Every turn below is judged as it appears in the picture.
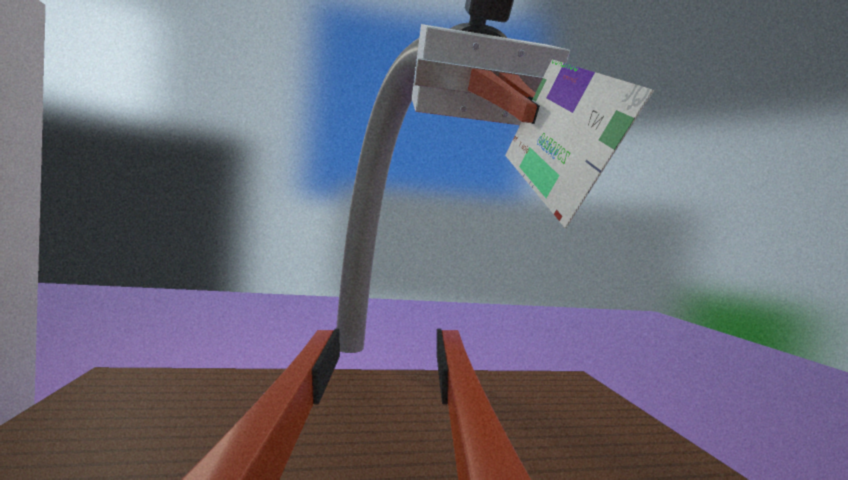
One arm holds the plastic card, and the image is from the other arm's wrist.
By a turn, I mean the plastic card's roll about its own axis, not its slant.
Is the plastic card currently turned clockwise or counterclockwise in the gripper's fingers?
clockwise
